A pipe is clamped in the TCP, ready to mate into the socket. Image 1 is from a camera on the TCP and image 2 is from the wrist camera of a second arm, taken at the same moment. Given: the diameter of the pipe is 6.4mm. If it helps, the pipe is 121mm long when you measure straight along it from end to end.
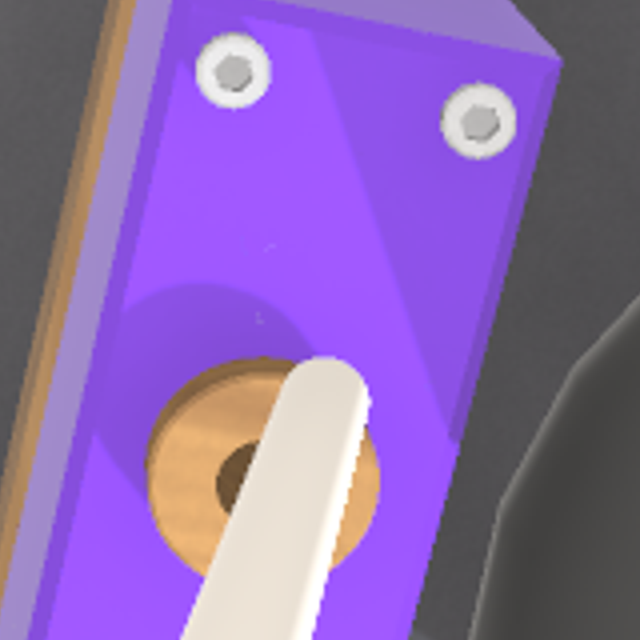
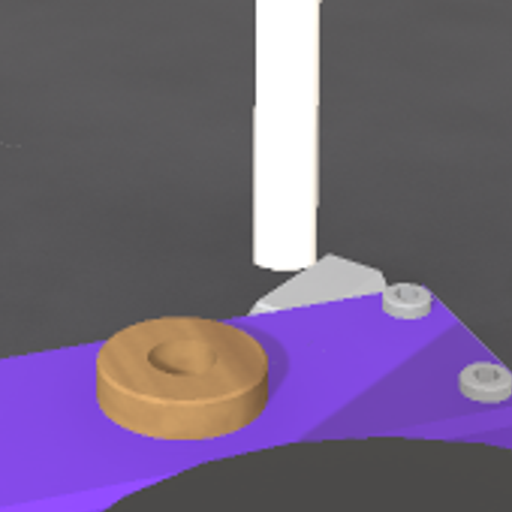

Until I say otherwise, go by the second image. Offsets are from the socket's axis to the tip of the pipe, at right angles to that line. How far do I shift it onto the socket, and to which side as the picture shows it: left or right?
10.4 mm to the left
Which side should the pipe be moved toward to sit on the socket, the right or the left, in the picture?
left
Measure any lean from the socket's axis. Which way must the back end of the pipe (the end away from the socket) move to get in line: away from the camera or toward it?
Toward it
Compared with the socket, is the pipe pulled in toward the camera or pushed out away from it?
Pushed out
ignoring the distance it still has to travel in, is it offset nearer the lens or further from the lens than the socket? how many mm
further from the lens, 3.0 mm
